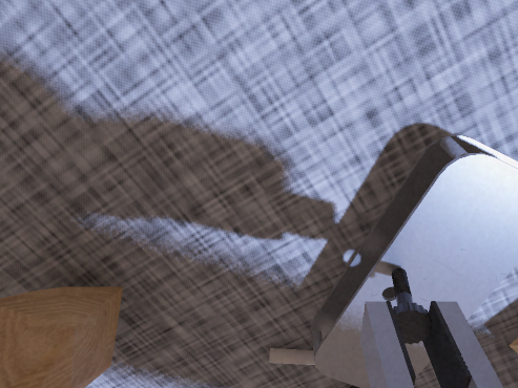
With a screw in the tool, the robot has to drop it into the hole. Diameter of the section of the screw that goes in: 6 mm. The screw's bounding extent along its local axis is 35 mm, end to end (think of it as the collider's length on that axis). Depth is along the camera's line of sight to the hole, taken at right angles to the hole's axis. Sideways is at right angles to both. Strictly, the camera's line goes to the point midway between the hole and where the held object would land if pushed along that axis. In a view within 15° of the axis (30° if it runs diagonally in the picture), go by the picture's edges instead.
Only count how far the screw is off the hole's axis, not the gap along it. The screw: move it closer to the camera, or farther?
Farther

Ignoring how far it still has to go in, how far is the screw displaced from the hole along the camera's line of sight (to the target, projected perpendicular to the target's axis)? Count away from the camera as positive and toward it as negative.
-10 mm

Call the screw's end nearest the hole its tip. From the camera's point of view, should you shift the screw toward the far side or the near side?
The far side

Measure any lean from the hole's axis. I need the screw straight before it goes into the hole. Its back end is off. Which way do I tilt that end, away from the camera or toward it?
Away from the camera.

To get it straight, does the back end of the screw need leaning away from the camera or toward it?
Away from the camera

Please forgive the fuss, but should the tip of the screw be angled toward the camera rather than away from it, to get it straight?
Yes

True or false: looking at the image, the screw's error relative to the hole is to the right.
True

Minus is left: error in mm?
6 mm

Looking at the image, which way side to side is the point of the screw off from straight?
Right

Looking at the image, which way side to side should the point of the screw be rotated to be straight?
Left
